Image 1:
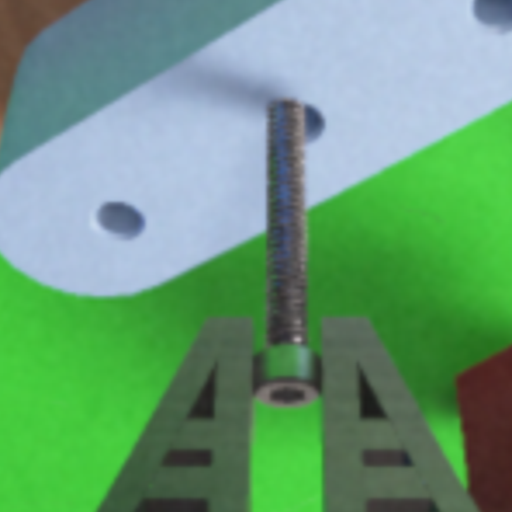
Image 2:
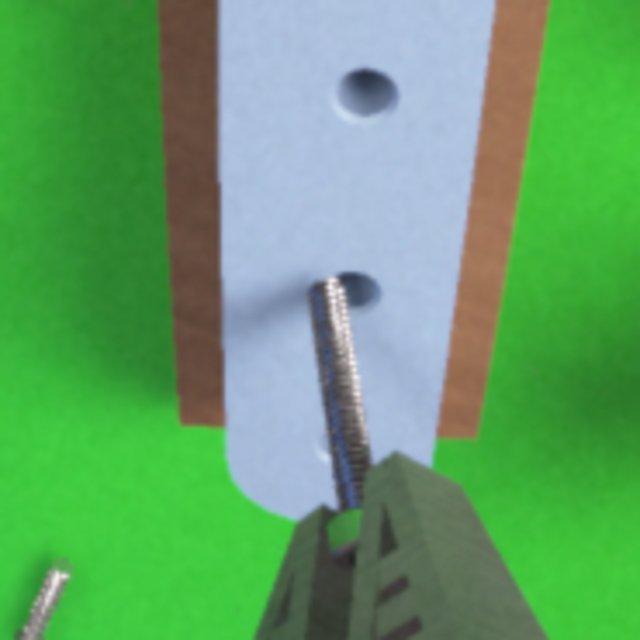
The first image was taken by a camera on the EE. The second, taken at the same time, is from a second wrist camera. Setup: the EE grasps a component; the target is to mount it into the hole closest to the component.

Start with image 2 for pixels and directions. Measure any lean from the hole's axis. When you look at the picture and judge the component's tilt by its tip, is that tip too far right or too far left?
The tip is too far left.
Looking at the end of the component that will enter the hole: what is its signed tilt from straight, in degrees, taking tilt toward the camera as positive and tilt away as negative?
6°
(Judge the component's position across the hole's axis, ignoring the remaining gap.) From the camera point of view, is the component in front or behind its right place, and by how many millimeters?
In front, 0.7 mm
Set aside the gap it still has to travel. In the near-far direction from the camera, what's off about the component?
It's too near the camera.
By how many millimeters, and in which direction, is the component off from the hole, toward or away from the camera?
0.7 mm toward the camera
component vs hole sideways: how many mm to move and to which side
2.0 mm, right
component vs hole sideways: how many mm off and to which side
2.0 mm, left
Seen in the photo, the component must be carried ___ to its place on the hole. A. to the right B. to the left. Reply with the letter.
A
